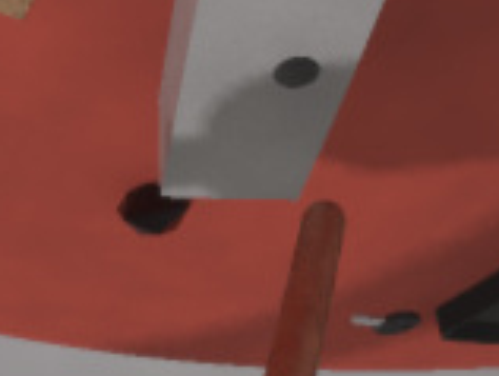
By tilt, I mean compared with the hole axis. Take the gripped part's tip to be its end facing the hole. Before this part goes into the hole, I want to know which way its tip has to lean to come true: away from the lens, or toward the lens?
Toward the lens
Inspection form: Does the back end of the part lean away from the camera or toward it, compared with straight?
The back end leans 9.3° toward the camera.
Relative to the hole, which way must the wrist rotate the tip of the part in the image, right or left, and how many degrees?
Left, 17.3 degrees
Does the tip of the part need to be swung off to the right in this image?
No.
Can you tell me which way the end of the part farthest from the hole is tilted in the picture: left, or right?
Left
